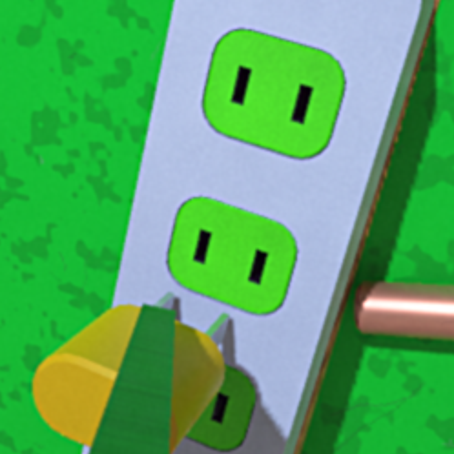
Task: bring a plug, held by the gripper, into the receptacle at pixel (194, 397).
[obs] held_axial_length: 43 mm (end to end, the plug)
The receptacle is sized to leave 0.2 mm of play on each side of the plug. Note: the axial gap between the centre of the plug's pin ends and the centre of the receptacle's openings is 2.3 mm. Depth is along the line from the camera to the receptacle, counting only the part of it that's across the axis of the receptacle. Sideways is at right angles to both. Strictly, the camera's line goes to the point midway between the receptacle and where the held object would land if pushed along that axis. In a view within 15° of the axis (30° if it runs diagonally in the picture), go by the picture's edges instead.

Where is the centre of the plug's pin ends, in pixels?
(196, 315)

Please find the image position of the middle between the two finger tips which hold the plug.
(143, 373)

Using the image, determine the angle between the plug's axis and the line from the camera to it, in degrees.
31

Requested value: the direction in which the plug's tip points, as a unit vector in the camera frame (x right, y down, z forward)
[0.33, -0.23, 0.92]

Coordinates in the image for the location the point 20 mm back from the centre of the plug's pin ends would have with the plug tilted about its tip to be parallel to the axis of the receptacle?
(158, 356)

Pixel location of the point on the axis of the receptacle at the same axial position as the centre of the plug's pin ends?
(190, 402)

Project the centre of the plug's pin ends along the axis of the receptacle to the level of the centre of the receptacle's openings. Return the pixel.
(200, 311)

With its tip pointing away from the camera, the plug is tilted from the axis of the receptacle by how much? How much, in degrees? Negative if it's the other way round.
1

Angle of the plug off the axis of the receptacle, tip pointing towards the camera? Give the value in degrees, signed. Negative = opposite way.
-1

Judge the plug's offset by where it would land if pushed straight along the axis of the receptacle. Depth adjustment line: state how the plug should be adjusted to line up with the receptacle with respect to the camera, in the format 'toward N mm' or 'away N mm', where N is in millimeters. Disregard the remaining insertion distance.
away 18.1 mm
